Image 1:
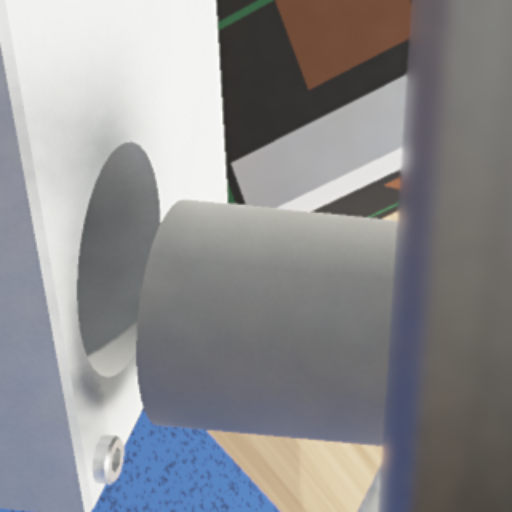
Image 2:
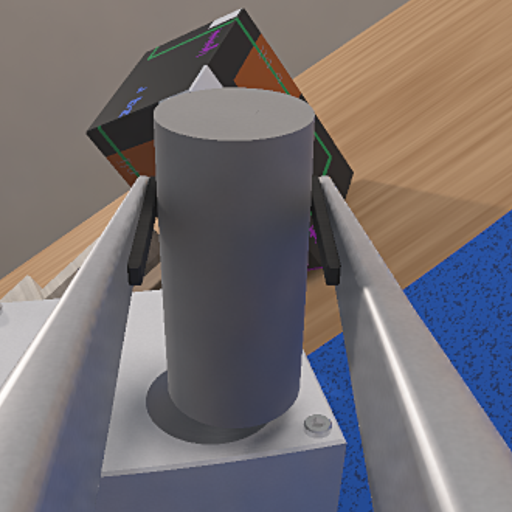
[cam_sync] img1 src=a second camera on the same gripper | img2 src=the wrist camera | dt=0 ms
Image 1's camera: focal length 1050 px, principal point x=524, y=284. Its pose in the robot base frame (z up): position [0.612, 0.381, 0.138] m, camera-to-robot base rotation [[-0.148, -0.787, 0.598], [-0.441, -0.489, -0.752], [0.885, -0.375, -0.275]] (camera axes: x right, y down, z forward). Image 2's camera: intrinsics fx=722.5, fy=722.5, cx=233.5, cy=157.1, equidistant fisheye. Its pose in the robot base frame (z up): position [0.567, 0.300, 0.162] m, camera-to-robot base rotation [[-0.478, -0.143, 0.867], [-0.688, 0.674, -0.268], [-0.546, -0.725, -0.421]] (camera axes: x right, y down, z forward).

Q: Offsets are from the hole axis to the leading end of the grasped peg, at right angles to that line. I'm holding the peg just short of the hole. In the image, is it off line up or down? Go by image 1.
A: down
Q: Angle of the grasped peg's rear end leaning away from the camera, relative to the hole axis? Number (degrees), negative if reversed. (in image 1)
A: 0
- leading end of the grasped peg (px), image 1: x=174, y=311
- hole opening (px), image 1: x=123, y=259
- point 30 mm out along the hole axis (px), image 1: x=342, y=281
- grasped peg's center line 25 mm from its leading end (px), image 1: x=357, y=329
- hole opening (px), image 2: x=211, y=398
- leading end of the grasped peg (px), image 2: x=234, y=383
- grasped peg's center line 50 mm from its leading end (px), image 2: x=234, y=191
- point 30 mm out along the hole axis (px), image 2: x=209, y=298
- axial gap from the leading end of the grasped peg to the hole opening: 8 mm
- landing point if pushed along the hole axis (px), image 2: x=234, y=407
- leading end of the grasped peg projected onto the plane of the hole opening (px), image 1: x=116, y=306
